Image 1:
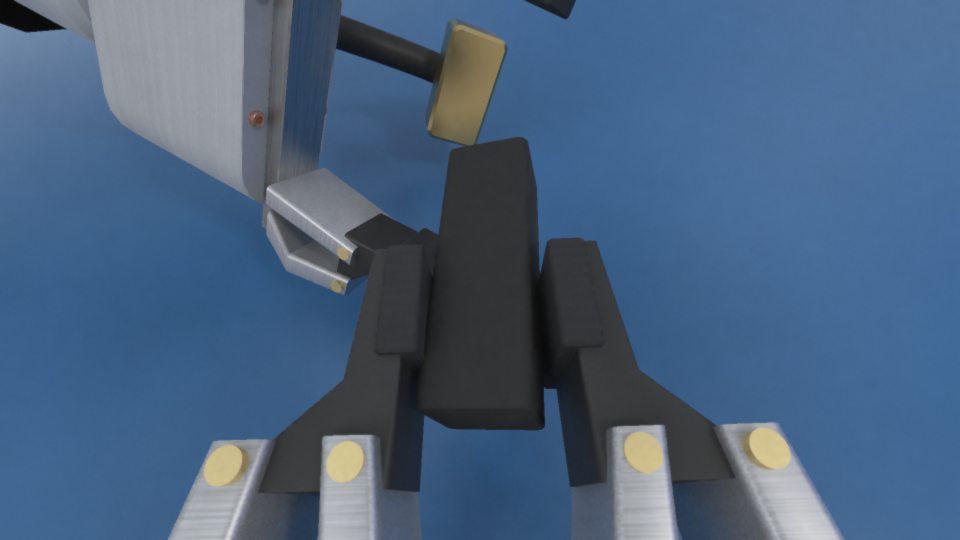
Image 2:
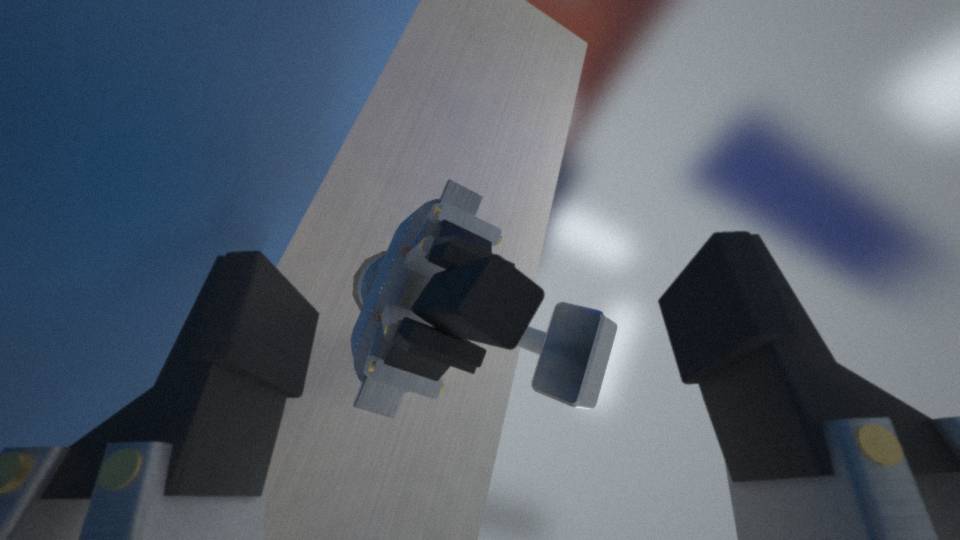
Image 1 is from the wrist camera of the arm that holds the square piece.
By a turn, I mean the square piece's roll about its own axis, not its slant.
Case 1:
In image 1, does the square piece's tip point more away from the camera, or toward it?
away
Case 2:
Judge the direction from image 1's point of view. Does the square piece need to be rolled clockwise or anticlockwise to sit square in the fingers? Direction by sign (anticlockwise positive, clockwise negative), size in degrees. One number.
-13
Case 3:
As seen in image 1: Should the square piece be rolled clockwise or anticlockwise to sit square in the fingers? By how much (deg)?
13° clockwise
